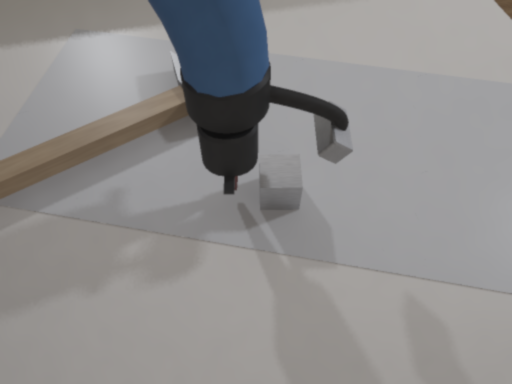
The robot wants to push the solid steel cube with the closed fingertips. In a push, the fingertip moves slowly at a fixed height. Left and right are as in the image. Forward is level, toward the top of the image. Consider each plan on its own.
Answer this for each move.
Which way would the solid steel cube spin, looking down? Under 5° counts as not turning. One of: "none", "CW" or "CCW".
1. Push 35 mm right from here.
none
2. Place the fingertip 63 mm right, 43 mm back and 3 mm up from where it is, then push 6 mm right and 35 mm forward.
CCW
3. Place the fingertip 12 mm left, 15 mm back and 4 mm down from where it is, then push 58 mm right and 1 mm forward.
CCW
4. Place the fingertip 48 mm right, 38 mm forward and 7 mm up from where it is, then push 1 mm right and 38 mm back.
none
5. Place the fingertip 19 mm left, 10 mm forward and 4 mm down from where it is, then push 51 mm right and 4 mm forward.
CW
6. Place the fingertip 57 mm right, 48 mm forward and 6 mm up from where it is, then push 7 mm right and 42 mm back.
CW
